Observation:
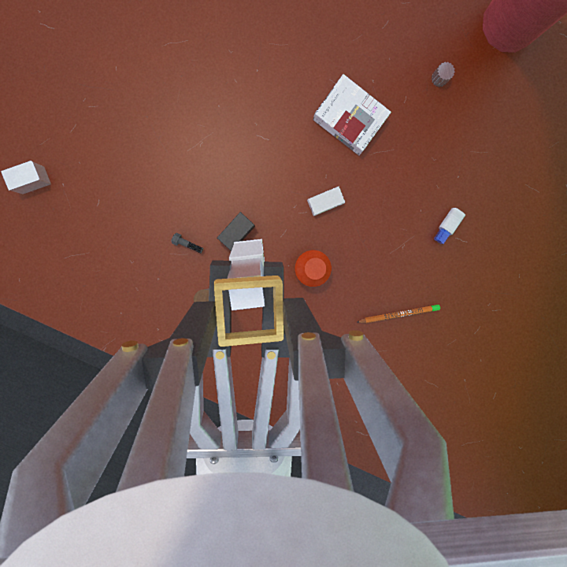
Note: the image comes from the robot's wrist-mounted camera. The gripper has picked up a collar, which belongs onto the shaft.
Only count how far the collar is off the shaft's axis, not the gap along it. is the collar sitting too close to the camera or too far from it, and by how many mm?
too far from the camera, 6 mm
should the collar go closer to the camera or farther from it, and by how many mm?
closer to the camera, 6 mm
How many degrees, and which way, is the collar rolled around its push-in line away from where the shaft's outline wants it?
4.7° clockwise.
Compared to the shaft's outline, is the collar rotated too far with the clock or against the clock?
with
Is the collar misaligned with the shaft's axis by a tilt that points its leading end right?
No
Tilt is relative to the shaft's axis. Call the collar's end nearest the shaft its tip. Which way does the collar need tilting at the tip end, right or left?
Right
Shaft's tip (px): (246,292)
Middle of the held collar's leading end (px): (248,308)
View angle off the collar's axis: 20.3°
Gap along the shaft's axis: 2 mm
